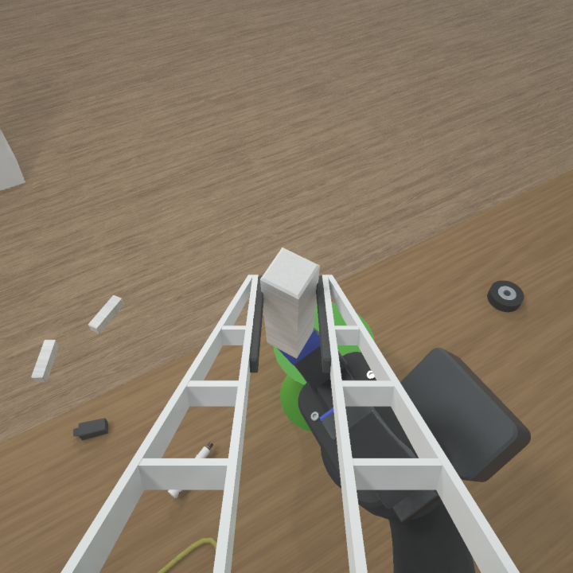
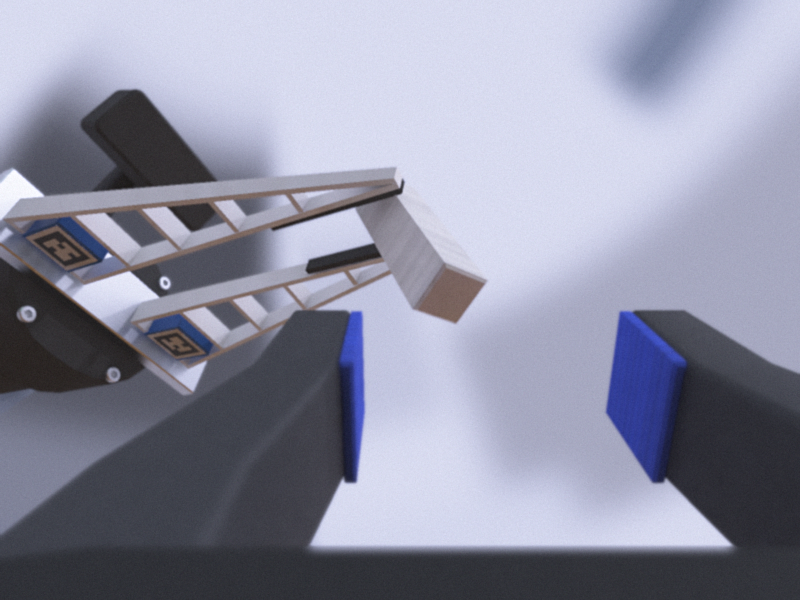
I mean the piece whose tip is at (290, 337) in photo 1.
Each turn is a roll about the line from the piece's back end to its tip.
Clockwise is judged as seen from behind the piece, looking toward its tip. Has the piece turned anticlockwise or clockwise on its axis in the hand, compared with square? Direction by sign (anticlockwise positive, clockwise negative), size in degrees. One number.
-30

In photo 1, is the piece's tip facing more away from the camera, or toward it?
away

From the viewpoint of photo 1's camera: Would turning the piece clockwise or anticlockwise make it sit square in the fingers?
anticlockwise

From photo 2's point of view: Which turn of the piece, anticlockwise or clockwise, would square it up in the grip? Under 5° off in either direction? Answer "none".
clockwise

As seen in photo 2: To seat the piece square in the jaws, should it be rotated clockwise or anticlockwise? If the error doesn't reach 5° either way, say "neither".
clockwise
